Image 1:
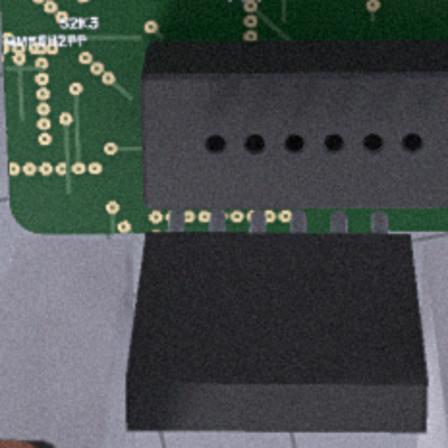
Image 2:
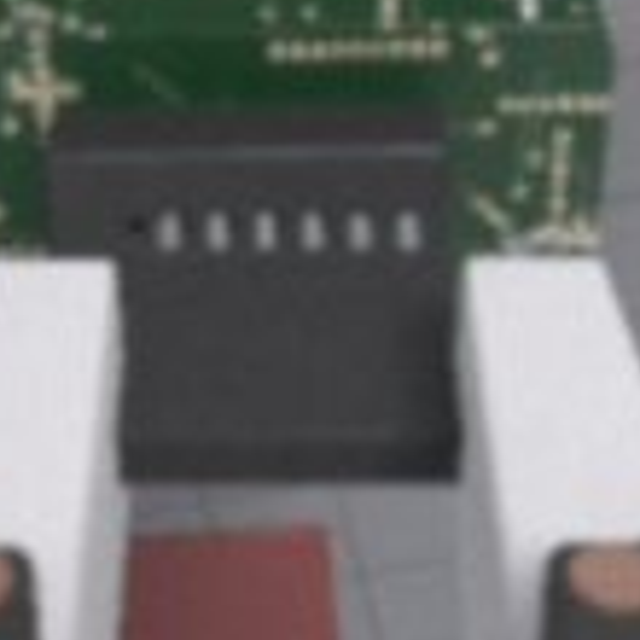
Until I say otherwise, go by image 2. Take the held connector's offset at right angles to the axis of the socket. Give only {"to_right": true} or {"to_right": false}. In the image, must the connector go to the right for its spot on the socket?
{"to_right": false}
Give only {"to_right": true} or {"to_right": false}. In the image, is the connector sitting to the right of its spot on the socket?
{"to_right": true}
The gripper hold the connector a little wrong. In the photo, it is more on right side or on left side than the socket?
Right side
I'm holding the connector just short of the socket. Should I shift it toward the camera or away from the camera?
I should shift it away from the camera.
